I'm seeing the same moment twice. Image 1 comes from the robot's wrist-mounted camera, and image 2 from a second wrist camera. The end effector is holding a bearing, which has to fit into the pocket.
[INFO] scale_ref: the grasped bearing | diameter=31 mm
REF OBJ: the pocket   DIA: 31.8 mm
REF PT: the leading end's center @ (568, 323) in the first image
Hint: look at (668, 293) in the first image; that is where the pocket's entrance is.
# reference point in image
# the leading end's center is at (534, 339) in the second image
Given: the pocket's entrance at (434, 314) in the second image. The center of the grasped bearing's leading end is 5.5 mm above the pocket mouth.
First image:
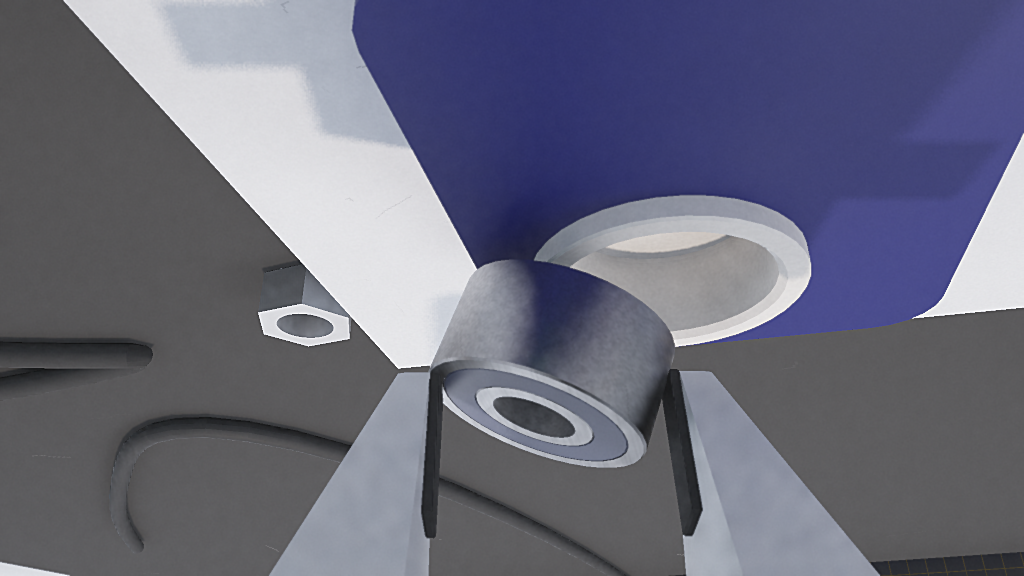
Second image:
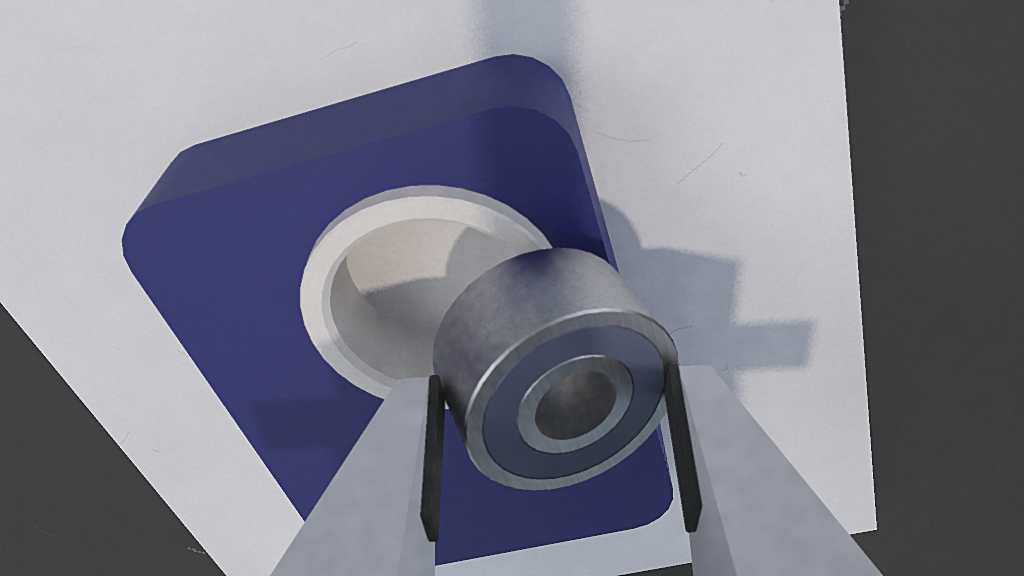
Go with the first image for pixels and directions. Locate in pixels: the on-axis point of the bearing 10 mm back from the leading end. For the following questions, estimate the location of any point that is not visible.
(545, 384)
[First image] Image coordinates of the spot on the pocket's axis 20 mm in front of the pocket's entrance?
(682, 423)
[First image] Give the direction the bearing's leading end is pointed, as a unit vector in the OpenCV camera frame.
[0.34, -0.82, 0.45]
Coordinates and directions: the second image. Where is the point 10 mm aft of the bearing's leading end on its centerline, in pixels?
(561, 382)
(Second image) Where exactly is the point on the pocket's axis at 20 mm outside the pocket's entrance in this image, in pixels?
(422, 407)
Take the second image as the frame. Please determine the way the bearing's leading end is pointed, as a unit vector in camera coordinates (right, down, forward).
[-0.34, -0.54, 0.77]
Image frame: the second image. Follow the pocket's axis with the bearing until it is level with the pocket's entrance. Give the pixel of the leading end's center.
(534, 316)
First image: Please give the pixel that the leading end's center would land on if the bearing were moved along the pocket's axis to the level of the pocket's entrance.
(566, 289)
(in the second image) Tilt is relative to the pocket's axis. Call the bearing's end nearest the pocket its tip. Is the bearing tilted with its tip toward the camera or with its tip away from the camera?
It's tilted 2° with its tip away from the camera.
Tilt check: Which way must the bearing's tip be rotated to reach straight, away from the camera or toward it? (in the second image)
The tip must be rotated 2° toward the camera.
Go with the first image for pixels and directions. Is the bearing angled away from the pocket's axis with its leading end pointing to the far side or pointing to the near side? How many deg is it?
far side, 4°
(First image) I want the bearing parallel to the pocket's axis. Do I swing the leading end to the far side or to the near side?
near side
